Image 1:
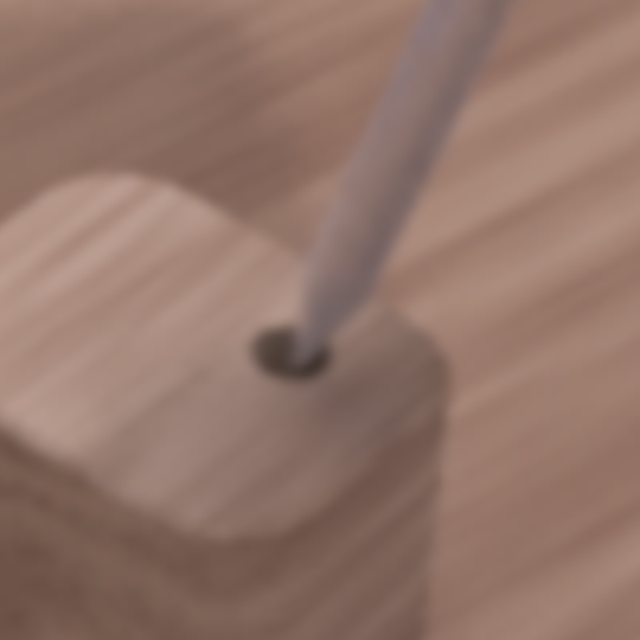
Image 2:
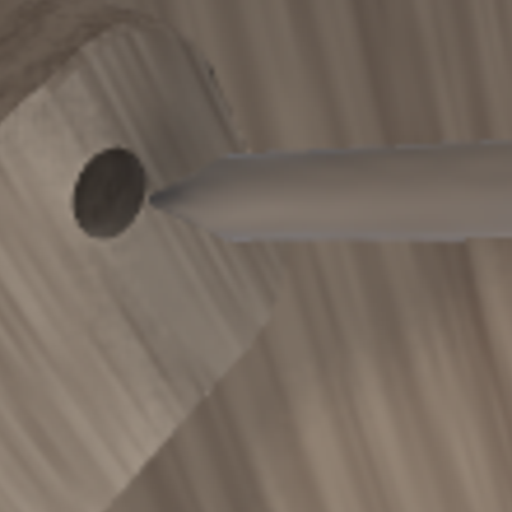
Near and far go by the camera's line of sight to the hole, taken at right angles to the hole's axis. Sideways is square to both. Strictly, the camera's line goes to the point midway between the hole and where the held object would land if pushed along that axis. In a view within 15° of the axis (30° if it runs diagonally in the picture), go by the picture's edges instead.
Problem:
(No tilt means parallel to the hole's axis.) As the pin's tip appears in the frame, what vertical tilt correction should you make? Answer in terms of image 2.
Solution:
Tip tilted up

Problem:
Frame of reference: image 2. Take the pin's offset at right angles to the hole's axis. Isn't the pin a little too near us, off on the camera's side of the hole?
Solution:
No

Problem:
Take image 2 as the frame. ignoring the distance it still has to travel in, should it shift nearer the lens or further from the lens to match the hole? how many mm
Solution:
nearer the lens, 2.7 mm
